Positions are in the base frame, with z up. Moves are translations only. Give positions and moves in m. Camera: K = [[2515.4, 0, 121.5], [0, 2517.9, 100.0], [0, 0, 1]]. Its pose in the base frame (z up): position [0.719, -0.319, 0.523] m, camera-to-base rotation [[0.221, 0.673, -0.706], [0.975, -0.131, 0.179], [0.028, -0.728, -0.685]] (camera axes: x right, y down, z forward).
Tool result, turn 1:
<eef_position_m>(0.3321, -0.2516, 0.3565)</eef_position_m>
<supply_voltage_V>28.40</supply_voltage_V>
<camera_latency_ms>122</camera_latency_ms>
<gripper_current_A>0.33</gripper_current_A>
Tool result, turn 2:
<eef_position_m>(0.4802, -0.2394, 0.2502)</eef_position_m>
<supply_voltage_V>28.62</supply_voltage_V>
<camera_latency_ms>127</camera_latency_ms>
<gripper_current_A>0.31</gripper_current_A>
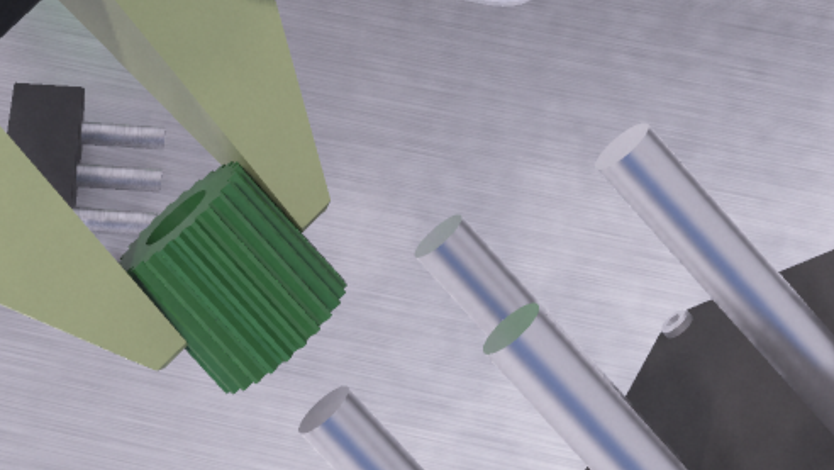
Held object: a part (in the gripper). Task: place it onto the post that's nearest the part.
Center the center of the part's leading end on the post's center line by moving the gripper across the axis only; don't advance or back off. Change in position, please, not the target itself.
(0.0001, -0.0024, -0.0023)

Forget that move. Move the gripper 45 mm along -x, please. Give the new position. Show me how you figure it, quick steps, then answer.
Now at (0.4802, -0.2394, 0.2502)
Move by (-0.0450, 0.0000, 0.0000)
x: 0.4802 - 0.0450 = 0.4352
y: -0.2394 + 0.0000 = -0.2394
z: 0.2502 + 0.0000 = 0.2502
Final answer: (0.4352, -0.2394, 0.2502)
